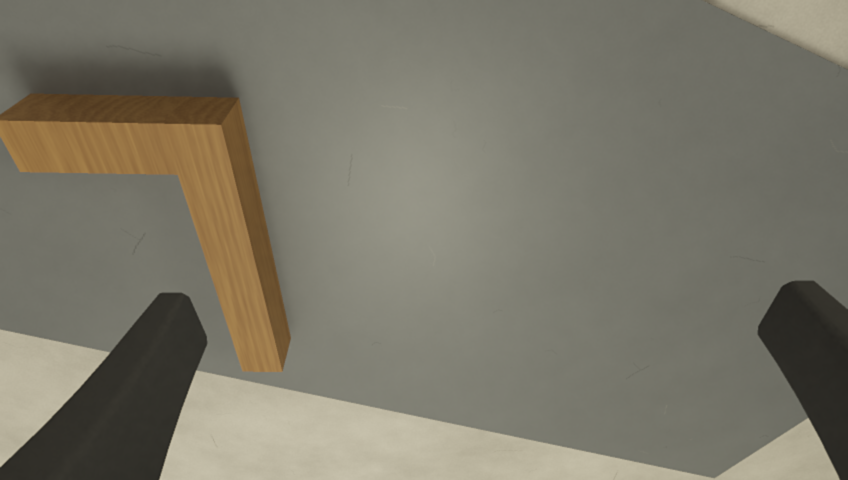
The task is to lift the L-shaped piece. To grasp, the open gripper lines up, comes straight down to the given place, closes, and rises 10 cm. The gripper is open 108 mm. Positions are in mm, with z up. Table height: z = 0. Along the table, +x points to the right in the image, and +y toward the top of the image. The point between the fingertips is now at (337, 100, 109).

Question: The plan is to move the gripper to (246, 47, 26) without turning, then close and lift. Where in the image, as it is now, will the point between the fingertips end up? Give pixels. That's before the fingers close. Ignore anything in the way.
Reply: (212, 245)

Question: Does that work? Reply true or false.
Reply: false

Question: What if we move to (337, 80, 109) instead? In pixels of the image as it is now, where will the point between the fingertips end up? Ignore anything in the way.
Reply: (475, 376)
